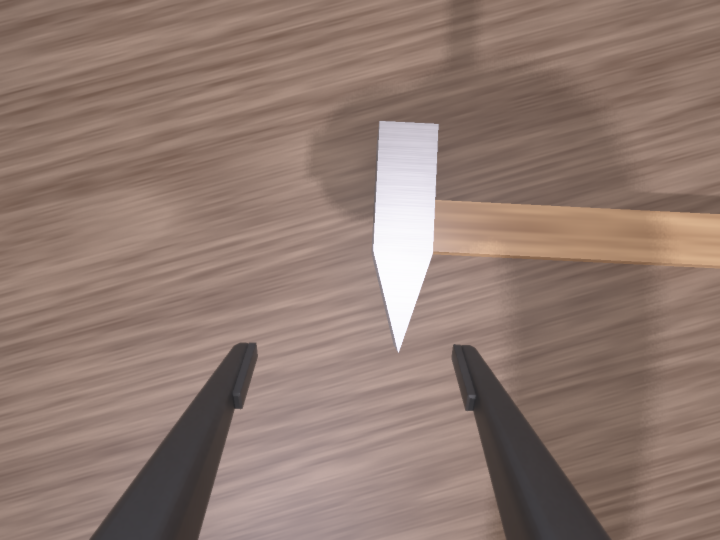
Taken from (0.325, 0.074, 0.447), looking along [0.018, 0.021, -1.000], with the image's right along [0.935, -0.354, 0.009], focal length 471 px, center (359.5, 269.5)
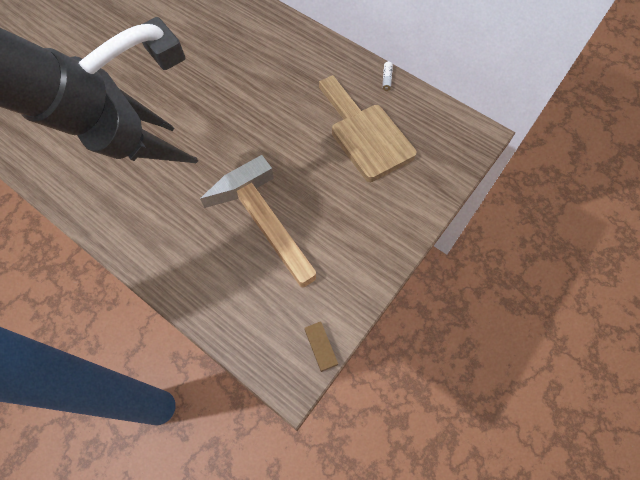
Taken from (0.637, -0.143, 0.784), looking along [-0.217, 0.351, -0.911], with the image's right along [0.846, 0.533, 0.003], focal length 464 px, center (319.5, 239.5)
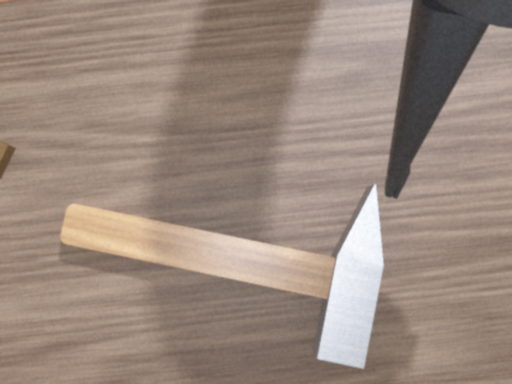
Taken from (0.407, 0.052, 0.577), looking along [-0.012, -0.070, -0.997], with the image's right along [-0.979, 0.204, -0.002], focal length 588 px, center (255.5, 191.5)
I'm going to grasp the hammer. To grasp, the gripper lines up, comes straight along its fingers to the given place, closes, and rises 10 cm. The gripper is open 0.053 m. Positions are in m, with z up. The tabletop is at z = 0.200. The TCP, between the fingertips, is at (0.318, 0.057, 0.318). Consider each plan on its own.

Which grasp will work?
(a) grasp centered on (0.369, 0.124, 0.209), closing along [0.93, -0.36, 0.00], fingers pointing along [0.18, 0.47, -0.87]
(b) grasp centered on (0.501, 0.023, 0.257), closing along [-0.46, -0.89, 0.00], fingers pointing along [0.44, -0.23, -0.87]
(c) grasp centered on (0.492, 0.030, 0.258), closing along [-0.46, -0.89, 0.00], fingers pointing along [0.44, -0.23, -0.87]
(a)
